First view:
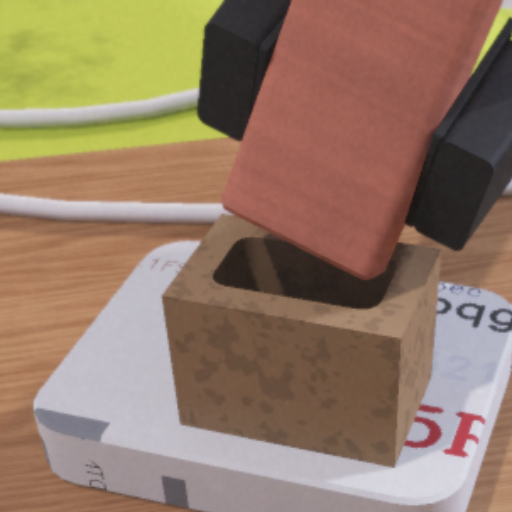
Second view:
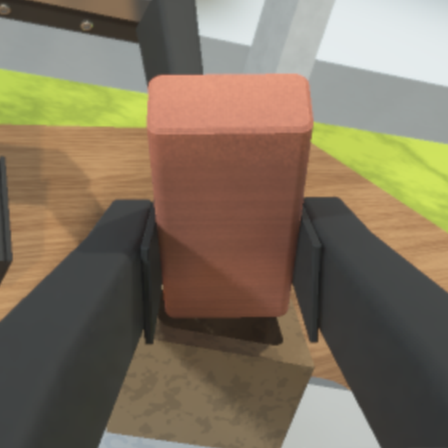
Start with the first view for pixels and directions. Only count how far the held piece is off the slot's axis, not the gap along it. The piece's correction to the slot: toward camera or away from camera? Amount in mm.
Away from camera, 0.9 mm.

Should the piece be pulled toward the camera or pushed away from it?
pushed

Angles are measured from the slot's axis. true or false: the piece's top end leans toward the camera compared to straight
false

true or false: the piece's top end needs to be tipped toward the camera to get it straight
true

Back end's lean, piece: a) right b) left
a

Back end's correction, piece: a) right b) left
b
